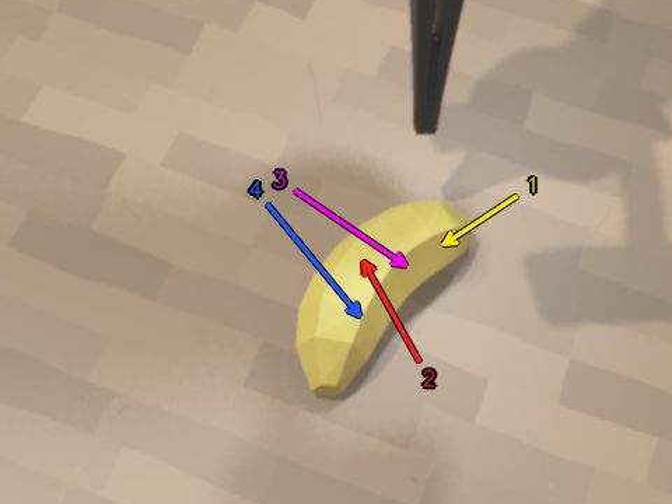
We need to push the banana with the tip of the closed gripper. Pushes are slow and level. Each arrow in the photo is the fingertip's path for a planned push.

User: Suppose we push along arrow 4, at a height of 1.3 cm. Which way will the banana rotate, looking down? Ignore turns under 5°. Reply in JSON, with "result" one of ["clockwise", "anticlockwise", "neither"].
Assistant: {"result": "anticlockwise"}
